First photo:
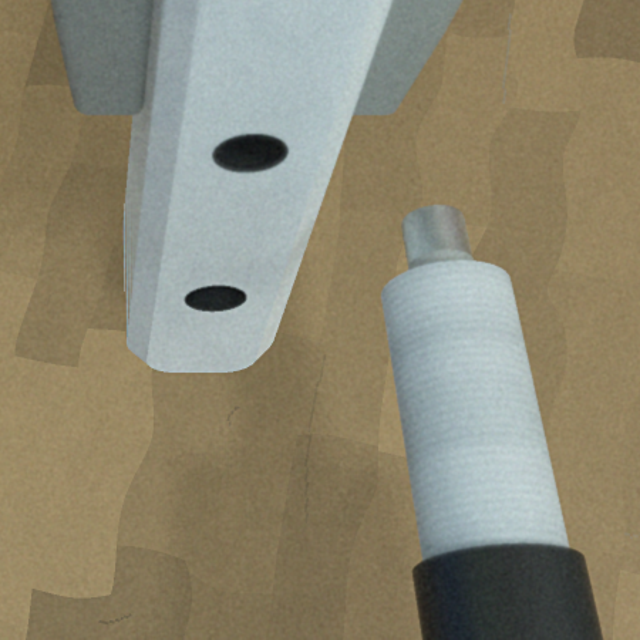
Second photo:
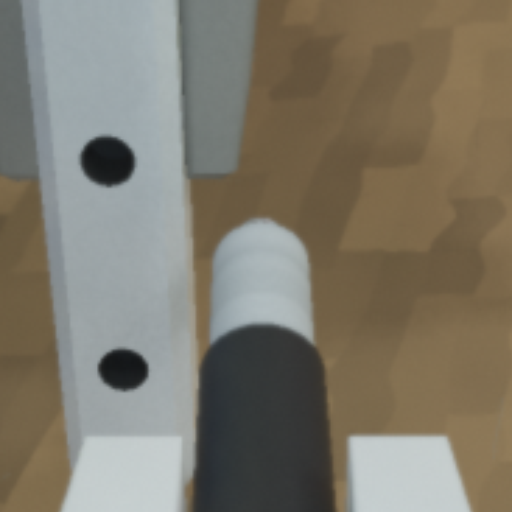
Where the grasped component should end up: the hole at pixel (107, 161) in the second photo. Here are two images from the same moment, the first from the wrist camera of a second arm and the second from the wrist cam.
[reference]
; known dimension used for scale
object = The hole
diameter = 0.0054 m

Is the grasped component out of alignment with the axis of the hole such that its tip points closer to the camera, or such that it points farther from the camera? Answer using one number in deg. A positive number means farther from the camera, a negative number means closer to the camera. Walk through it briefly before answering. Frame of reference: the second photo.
Tip at x=260, y=237
30 mm back along its center line: x=262, y=387
If it were straight, that would be at x=260, y=392
The difference has a component of 4.9 px closer to the camera
At about 9.0 px/mm, that's 4.9 / 9.0 = 0.5 mm
Its rear end leans asin(0.5 / 30) = 1° that way, so its tip points farther from the camera
Answer: 1
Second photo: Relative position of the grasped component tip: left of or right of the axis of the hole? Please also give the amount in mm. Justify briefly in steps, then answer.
Tip at x=260, y=237, hole at x=107, y=161
Gap along the axis ≈ 1.1 mm
Pushed straight in, it lands at x=260, y=233
Its miss has a component of 158.2 px right
Scale that way ≈ 9.28 px/mm
Offset = 158.2 / 9.28 = 17.0 mm
Answer: 17.0 mm right
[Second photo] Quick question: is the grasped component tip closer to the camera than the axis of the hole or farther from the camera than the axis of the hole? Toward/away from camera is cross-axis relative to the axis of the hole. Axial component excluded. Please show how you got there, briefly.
The second photo: tip at x=260, y=237, hole at x=107, y=161
The first photo: tip at x=432, y=219, hole at x=250, y=153
Let g be the gap along the axis, d the offset away from the second photo's camera, and s the offset to the right in the second photo
s ≈ 17.0 mm
In the second photo it looks 4.6 mm out along the axis: 0.44 g + 0.89 d - 0.11 s = 4.6
In the first photo it looks 6.8 mm out along the axis: 0.86 g + 0.49 d + 0.15 s = 6.8
Solving: g = 1.1 mm, d = 6.7 mm
Answer: Farther
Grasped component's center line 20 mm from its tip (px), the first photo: x=475, y=453
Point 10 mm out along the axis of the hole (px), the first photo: x=260, y=269
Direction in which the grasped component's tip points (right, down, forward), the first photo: [-0.01, -0.83, 0.55]
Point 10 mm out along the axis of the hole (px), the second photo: x=99, y=204
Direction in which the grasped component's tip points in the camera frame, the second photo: [-0.01, -0.56, 0.83]
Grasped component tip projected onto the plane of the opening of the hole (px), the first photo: x=430, y=208
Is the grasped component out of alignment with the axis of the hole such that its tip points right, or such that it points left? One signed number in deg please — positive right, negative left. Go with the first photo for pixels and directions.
-1
